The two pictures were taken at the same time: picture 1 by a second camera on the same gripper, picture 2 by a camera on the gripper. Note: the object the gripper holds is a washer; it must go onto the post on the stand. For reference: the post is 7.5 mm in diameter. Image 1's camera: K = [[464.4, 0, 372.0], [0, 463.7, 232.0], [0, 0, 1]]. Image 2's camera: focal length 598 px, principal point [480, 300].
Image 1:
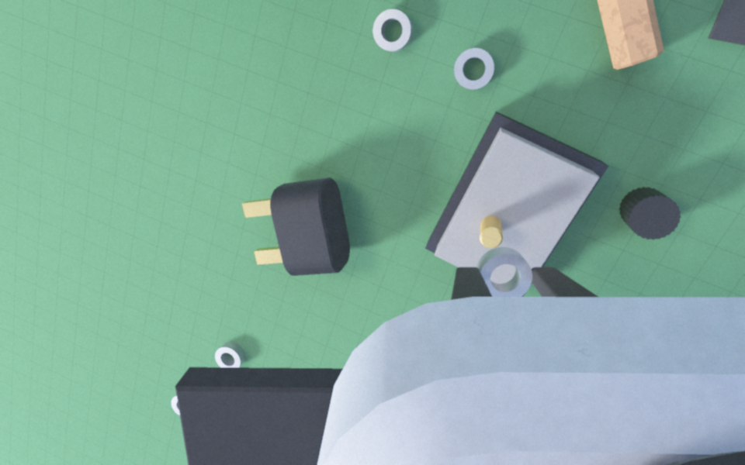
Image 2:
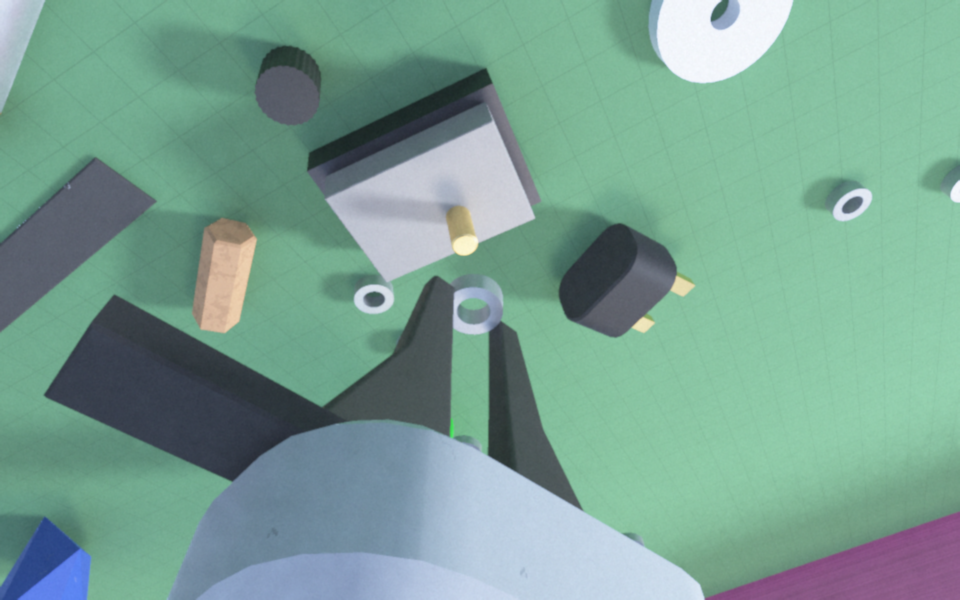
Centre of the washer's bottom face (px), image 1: [500, 270]
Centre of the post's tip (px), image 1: [491, 238]
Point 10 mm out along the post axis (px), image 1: [491, 248]
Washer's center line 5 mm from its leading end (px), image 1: [504, 276]
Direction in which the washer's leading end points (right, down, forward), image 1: [0.05, -0.29, 0.96]
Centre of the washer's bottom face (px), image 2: [473, 296]
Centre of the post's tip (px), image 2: [464, 245]
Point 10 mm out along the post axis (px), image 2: [470, 268]
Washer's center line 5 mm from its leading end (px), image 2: [473, 309]
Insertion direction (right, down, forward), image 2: [-0.16, -0.67, 0.72]
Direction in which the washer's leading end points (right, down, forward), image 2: [0.00, -0.60, 0.80]
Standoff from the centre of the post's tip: 24 mm
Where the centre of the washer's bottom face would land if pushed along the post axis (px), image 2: [460, 238]
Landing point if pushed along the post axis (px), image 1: [499, 242]
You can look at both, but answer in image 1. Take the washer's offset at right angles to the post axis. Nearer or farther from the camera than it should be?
farther
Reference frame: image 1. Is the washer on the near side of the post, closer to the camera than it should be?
No
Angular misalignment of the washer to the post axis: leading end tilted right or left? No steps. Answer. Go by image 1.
Left
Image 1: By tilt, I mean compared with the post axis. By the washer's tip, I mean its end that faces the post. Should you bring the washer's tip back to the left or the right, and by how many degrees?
The right, 11°
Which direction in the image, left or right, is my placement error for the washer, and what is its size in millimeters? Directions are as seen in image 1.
Right, 3 mm
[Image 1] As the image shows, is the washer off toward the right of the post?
Yes
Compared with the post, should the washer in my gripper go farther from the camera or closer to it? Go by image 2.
It should go farther from the camera.
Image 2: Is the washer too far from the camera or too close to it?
Too close to the camera, by 3 mm.
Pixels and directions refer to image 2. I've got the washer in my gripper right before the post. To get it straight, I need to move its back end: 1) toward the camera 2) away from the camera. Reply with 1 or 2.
2
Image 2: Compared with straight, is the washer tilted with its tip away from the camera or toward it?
It's tilted with its tip away from the camera.
